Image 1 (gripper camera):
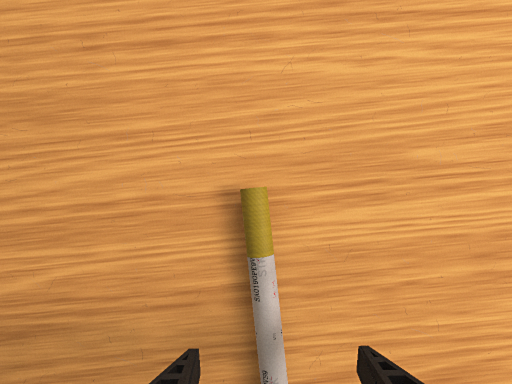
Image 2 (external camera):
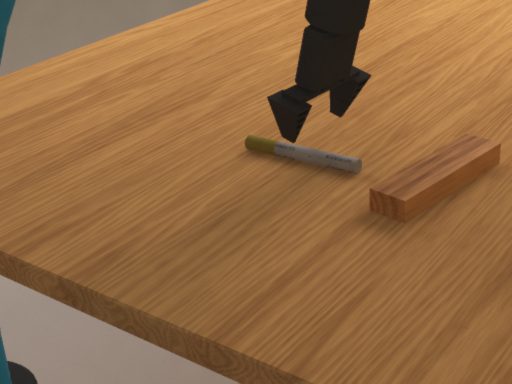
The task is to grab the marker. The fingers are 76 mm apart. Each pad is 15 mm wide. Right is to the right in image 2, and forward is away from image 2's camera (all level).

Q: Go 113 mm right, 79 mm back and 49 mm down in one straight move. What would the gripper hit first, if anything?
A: The wooden bar
